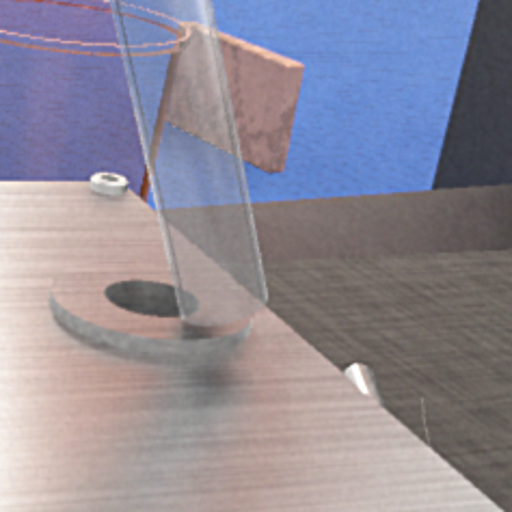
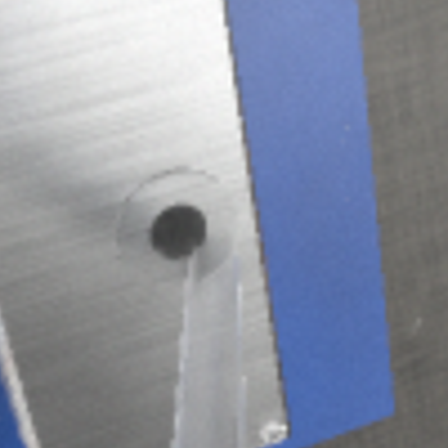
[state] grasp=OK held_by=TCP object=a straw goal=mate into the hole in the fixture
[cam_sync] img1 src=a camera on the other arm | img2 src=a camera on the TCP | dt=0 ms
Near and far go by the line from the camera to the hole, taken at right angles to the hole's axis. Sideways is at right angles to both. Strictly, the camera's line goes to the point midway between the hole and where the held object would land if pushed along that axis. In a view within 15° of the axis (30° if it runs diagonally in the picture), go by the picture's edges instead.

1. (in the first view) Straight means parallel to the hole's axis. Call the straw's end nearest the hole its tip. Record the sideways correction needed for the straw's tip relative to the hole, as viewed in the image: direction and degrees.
Left, 20°
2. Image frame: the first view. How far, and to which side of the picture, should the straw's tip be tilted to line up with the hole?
20° to the left
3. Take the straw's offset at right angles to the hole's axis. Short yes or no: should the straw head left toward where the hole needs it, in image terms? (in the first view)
Yes
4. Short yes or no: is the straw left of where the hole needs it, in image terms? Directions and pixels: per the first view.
No
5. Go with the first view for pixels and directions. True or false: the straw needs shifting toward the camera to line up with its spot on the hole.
False
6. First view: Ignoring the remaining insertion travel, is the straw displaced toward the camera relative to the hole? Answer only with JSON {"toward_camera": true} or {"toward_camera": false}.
{"toward_camera": true}
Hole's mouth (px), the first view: (152, 298)
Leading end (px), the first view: (224, 305)
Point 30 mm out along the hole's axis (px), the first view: (190, 50)
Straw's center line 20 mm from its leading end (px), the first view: (190, 144)
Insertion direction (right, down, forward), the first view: [-0.12, 0.87, 0.48]
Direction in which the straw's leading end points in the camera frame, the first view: [0.24, 0.84, 0.48]
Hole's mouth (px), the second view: (178, 231)
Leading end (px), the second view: (214, 266)
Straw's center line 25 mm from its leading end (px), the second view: (212, 323)
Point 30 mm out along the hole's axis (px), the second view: (231, 299)
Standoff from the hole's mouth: 2.5 mm
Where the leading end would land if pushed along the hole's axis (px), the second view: (210, 261)
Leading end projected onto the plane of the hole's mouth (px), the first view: (220, 324)
